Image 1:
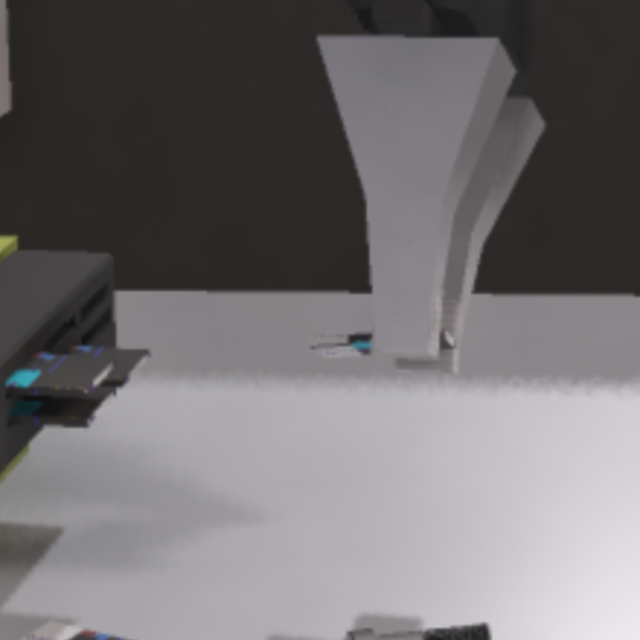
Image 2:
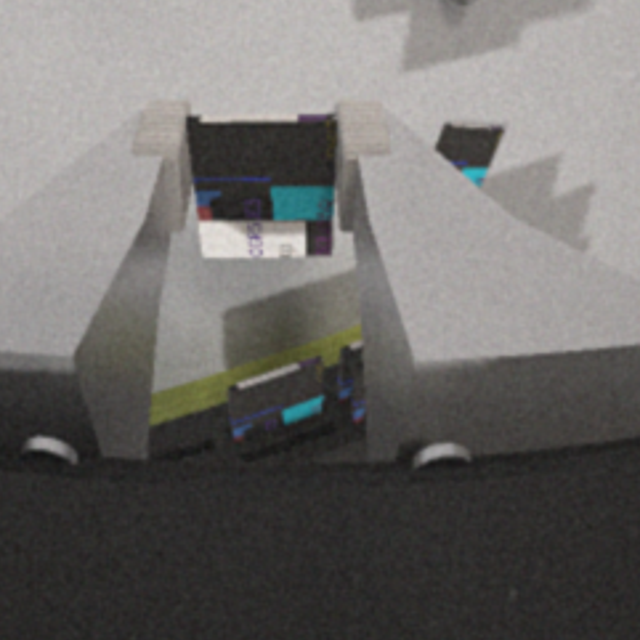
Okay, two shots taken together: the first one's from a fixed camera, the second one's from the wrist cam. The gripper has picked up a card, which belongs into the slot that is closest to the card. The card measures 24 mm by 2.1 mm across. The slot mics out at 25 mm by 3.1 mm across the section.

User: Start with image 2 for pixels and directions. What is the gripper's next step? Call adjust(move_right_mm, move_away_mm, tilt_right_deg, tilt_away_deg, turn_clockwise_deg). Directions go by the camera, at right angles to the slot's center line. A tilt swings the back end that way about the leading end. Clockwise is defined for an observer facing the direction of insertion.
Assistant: adjust(4.3, 0.6, 1, 7, -25)
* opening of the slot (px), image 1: (60, 336)
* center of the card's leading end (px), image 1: (315, 347)
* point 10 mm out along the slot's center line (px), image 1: (99, 338)
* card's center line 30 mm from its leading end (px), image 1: (440, 338)
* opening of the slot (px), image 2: (289, 442)
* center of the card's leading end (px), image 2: (267, 253)
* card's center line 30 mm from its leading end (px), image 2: (261, 127)
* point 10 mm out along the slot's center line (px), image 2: (289, 419)
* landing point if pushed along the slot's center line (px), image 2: (271, 444)
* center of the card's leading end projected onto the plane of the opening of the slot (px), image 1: (65, 335)
